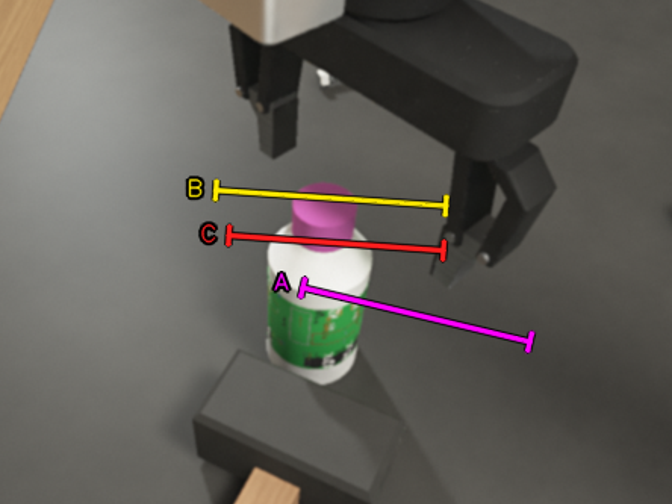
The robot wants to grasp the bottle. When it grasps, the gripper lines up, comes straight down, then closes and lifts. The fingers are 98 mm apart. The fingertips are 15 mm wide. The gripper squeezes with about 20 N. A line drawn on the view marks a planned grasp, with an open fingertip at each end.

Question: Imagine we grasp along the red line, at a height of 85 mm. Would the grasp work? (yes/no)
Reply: yes
